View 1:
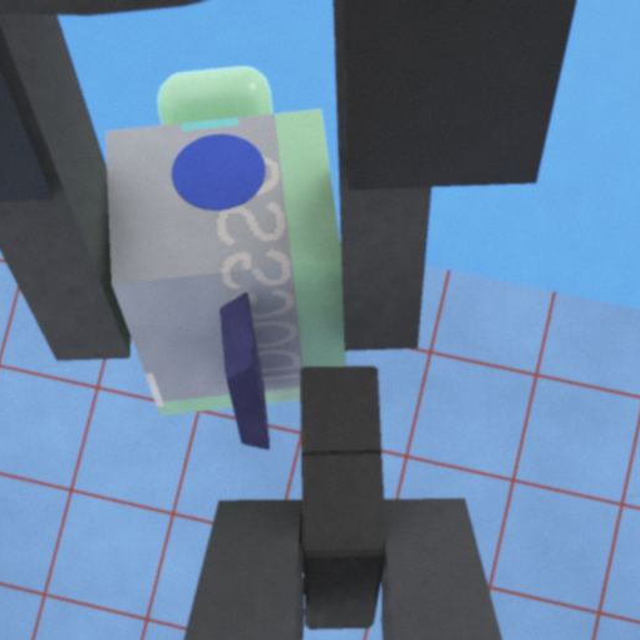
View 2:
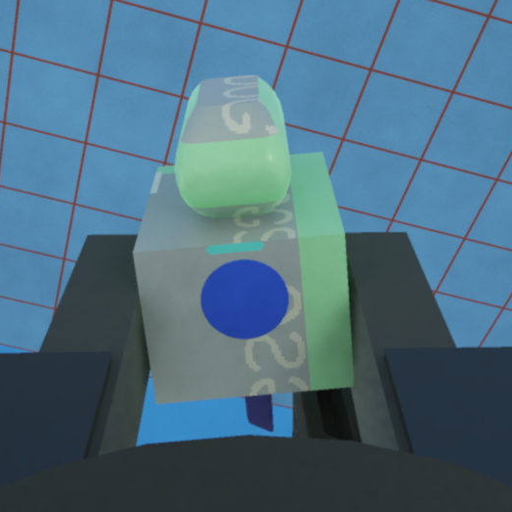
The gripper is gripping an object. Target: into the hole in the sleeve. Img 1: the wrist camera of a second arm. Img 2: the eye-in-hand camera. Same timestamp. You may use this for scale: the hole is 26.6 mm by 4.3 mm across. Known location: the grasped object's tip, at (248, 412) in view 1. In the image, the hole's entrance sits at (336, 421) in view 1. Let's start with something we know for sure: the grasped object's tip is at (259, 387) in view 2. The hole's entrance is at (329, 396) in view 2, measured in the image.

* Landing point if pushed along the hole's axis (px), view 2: (259, 397)
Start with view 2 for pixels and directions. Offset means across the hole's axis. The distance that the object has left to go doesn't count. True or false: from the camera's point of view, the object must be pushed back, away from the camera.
True
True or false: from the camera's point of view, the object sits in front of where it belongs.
True
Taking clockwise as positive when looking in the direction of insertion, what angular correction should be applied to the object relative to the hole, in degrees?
-2°
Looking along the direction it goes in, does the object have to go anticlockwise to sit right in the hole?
Yes
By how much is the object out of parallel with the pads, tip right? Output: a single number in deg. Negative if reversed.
5
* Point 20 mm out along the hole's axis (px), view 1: (332, 292)
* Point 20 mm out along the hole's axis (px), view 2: (333, 287)
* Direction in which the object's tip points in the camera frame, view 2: [0.09, 0.94, 0.34]
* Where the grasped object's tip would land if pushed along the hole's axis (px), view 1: (248, 424)
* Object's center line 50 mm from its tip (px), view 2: (228, 92)
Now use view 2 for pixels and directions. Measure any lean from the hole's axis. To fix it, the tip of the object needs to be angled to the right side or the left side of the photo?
It needs to be angled to the left side.
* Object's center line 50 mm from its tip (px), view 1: (220, 116)
